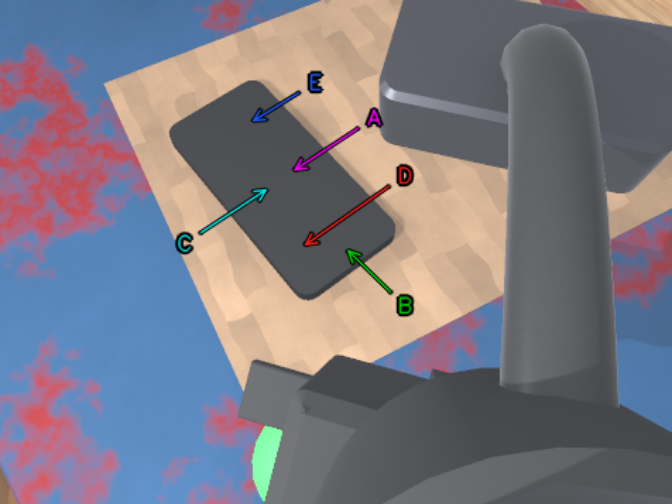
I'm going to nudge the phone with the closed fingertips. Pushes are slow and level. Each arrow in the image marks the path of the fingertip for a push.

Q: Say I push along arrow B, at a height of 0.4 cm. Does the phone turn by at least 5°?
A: No.
